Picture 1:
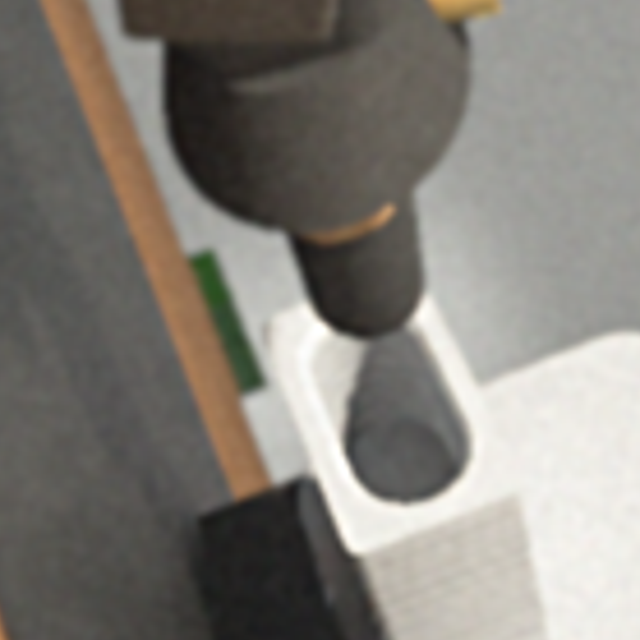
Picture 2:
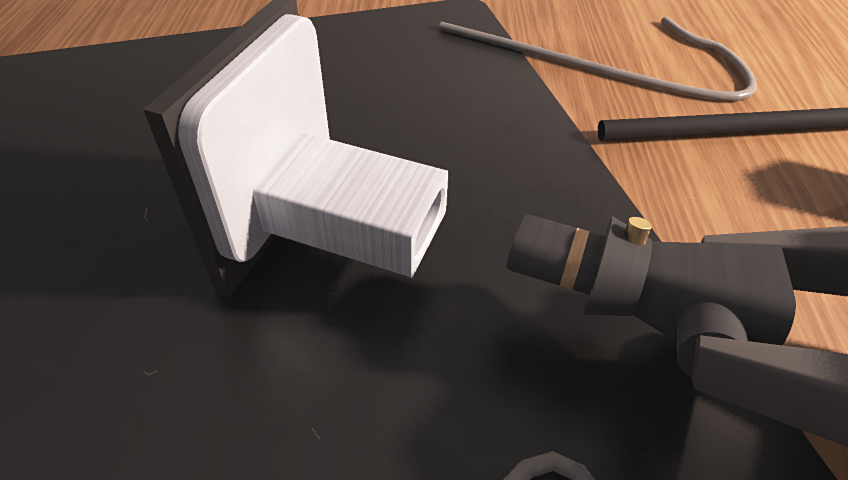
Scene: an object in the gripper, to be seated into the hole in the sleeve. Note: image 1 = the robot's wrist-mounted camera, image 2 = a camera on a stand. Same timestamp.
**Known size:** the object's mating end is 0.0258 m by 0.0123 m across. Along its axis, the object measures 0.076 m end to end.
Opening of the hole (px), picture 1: [383, 400]
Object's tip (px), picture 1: [363, 243]
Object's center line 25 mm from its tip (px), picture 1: [316, 83]
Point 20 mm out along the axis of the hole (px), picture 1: [353, 303]
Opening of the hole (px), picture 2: [430, 223]
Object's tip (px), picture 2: [516, 240]
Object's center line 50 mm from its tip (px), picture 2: [674, 286]
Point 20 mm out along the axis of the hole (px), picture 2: [486, 239]
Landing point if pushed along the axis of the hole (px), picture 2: [430, 216]
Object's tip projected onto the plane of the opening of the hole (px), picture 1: [407, 394]

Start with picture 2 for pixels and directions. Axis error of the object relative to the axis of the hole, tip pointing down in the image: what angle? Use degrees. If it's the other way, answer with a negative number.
0

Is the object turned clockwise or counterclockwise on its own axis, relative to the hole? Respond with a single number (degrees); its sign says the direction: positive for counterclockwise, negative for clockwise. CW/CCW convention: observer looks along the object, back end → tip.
-16

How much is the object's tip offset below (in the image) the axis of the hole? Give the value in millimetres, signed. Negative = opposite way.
-2.4

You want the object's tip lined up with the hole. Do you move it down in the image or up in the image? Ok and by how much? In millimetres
Down, 2.4 mm

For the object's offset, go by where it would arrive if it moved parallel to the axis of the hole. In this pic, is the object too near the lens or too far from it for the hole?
Too near

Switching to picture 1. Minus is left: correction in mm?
-2.9 mm

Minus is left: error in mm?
2.9 mm
